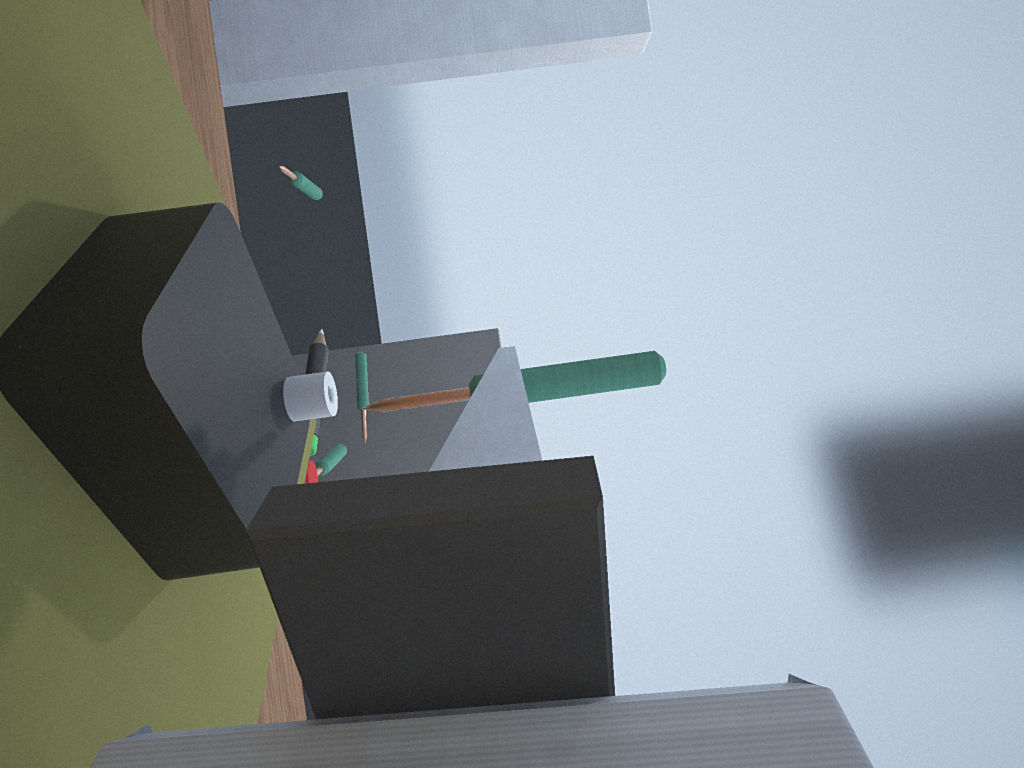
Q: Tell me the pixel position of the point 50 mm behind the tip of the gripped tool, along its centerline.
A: (540, 383)
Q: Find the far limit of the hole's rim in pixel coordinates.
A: (333, 393)
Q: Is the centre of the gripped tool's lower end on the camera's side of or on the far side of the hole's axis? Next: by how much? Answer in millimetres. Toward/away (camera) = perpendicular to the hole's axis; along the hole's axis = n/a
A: Far side, 3.2 mm
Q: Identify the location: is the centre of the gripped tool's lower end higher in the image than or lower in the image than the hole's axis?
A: Lower
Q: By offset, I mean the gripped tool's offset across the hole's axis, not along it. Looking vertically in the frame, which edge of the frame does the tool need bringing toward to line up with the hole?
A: The top edge
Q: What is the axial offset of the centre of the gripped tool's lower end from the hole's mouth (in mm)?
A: 7.6 mm
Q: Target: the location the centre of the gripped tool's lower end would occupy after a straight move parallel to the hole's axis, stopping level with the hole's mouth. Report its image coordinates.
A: (336, 411)
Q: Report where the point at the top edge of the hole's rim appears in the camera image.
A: (329, 385)
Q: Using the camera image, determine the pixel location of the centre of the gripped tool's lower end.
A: (363, 408)
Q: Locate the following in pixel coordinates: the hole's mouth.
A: (331, 393)
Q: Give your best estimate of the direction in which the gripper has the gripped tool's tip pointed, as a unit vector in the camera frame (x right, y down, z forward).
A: [-0.99, 0.14, -0.02]
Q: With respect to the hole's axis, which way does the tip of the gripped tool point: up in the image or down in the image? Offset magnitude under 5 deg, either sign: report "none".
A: none
